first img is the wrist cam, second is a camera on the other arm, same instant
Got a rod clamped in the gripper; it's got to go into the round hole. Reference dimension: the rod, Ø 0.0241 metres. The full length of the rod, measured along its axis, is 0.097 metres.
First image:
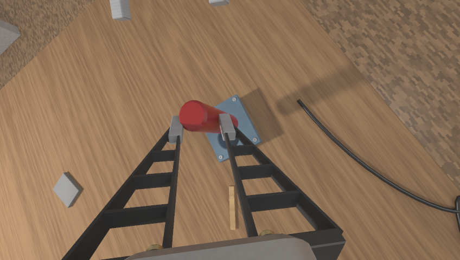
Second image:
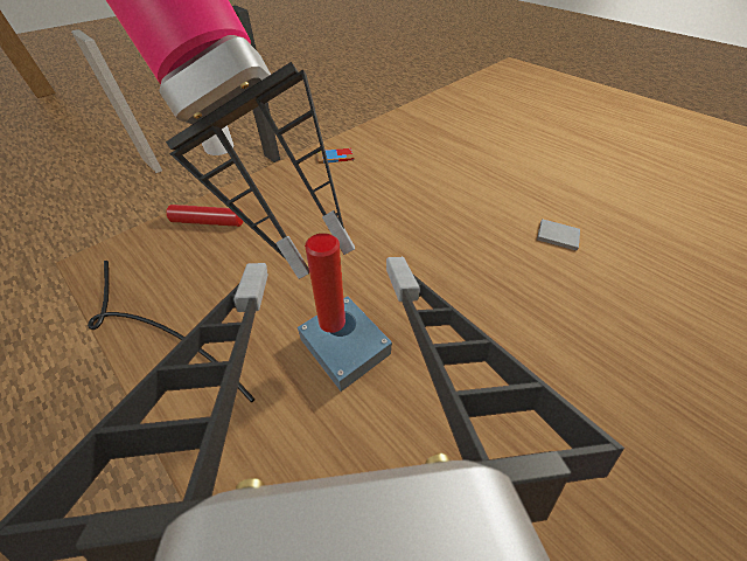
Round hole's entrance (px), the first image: (228, 138)
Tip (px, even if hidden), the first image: (228, 124)
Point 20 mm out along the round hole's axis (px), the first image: (224, 137)
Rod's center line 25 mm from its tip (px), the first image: (222, 122)
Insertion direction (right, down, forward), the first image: [0.27, 0.09, 0.96]
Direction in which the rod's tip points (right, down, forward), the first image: [0.29, 0.06, 0.96]
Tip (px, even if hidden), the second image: (332, 322)
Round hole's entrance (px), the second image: (340, 323)
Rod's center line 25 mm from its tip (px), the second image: (330, 305)
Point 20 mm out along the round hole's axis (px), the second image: (339, 312)
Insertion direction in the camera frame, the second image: [-0.01, 0.64, 0.77]
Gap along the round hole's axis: 27.9 mm
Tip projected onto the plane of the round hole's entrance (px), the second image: (334, 338)
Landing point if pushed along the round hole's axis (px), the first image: (234, 126)
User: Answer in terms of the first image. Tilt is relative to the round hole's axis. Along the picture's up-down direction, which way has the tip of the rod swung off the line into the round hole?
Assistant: Upward
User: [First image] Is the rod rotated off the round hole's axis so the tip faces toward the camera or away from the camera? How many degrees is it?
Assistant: Toward, 0.5 degrees
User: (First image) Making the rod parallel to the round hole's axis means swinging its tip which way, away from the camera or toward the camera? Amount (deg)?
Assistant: Away, 0.5 degrees
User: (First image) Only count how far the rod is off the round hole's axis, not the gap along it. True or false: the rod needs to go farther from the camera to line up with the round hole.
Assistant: True
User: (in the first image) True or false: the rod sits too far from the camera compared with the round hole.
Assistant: False
